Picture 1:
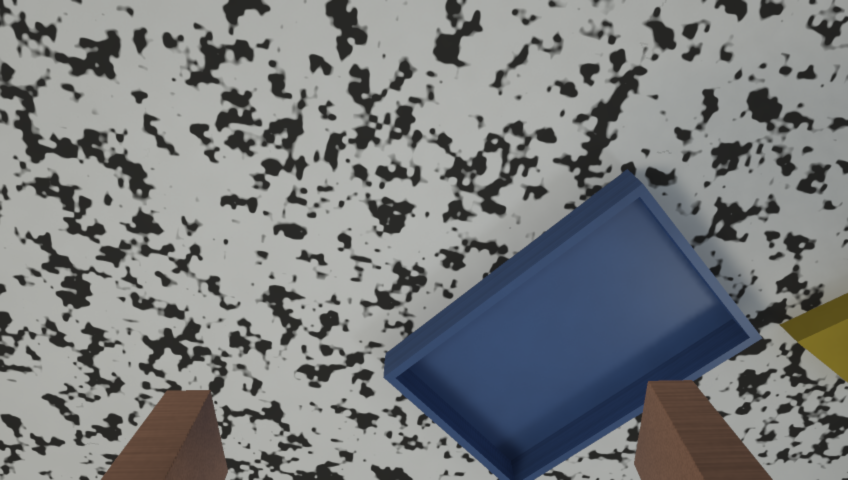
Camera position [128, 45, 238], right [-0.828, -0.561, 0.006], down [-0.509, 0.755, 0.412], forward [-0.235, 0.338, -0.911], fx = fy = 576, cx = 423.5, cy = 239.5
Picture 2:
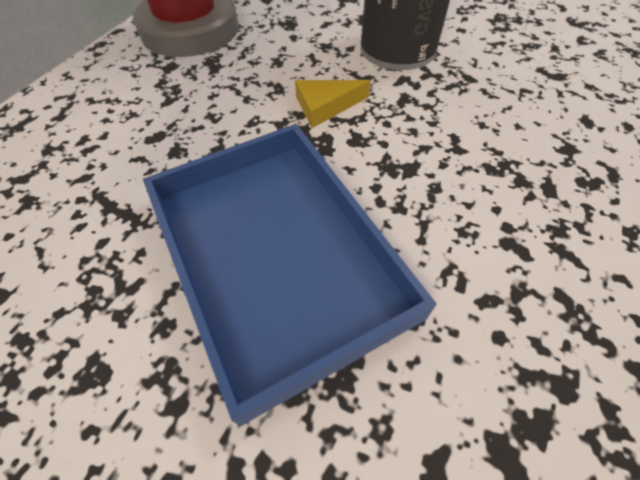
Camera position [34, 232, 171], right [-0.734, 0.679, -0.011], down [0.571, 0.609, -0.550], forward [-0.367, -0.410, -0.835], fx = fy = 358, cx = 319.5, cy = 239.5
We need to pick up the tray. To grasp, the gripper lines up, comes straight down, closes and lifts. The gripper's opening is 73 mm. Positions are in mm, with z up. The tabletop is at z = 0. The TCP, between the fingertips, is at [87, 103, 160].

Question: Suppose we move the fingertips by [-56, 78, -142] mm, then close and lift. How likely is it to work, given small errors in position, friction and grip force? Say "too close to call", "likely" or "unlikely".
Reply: too close to call
